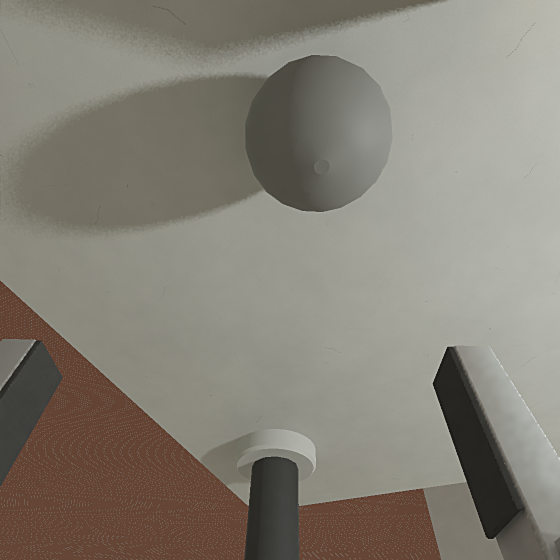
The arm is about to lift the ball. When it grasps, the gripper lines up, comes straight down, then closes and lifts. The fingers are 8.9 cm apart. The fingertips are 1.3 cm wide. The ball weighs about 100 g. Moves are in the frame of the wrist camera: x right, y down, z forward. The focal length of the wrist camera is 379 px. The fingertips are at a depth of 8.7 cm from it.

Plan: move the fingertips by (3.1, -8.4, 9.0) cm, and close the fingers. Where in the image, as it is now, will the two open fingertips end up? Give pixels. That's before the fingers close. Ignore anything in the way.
(234, 140) and (425, 140)

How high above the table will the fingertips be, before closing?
3.8 cm

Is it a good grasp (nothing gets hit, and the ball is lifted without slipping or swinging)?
Yes.

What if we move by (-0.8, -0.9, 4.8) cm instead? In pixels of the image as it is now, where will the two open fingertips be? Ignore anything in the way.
(110, 306) and (358, 309)

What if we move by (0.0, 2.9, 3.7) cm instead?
(120, 423) and (391, 428)
